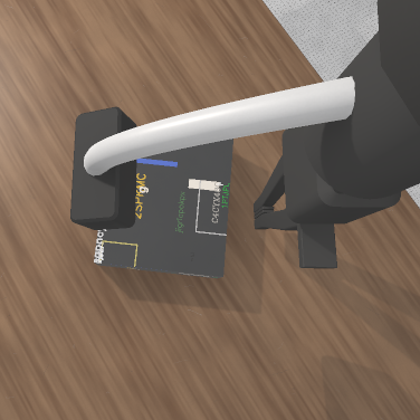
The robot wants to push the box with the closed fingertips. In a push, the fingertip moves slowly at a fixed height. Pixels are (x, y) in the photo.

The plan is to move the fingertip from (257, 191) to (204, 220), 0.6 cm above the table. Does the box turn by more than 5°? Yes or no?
Yes
